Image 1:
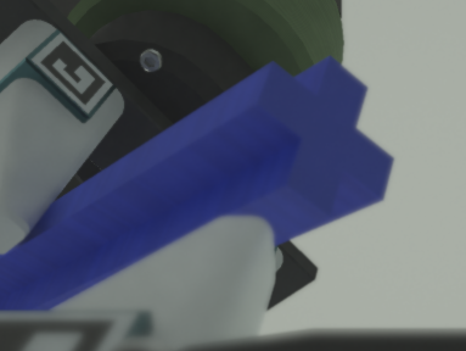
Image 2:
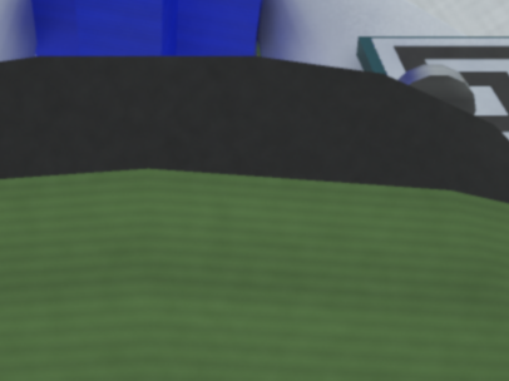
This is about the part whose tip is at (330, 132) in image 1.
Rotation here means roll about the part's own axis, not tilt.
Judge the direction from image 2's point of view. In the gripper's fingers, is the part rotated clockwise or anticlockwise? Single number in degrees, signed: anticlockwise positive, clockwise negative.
-12.6

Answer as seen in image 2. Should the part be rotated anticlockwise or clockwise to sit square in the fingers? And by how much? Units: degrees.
Anticlockwise, 12.6°

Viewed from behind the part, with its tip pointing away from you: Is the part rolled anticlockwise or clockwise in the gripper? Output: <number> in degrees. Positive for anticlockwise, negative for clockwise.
-12.6

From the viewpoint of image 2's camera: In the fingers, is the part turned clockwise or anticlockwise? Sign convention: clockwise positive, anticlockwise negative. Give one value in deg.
12.6

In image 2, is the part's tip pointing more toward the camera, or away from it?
Away
